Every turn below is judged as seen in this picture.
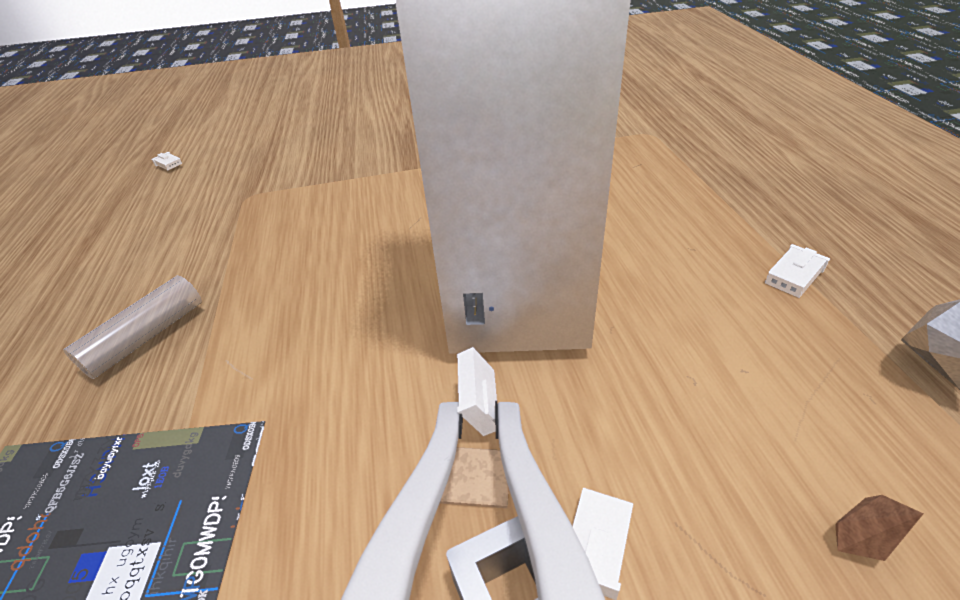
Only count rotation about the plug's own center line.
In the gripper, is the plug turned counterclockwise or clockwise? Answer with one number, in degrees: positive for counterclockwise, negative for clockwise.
30
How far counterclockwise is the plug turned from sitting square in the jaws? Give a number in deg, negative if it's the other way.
30
